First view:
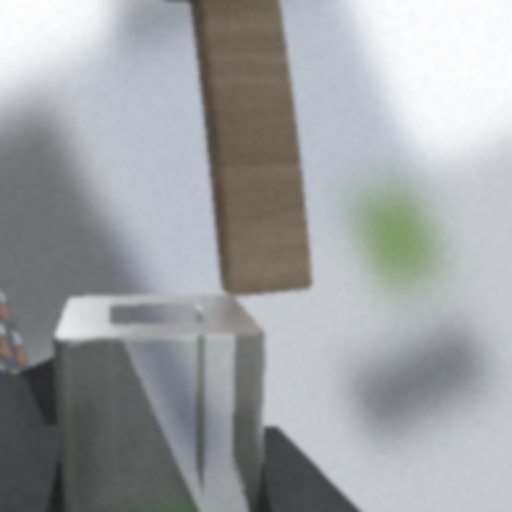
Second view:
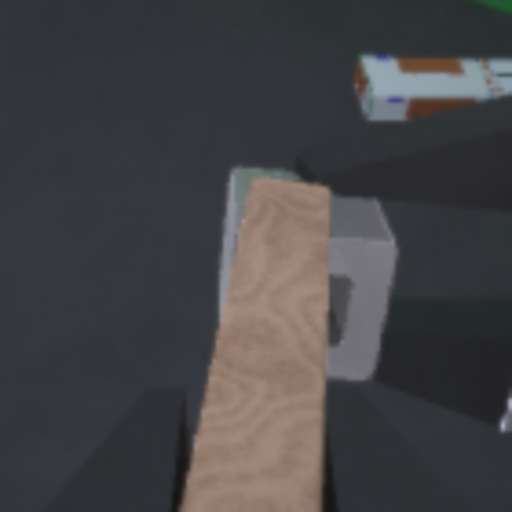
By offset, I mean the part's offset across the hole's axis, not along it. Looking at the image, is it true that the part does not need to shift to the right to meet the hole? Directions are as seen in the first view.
Yes

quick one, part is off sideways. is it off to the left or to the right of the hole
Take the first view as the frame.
to the right

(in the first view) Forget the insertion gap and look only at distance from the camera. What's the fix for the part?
Move it toward the camera.

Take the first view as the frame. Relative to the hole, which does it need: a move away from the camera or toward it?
toward

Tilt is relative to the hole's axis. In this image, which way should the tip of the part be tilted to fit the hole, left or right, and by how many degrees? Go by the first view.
Left, 5.6 degrees

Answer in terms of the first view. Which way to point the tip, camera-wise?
Away from the camera.

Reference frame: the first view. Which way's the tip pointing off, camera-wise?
Toward the camera.
